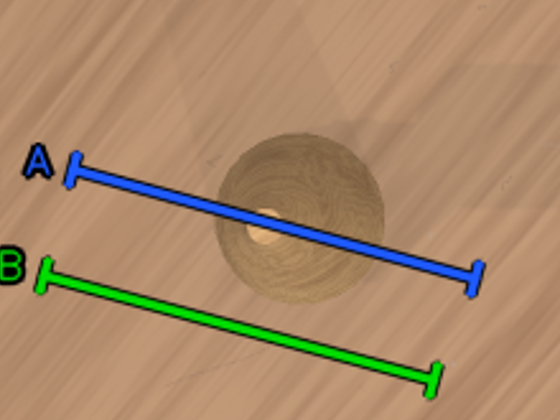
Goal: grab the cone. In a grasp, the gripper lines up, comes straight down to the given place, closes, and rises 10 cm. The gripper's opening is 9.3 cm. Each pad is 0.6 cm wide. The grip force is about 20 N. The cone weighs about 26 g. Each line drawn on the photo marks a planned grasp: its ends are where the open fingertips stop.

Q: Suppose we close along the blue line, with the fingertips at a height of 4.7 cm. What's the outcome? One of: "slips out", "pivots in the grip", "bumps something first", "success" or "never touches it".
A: success
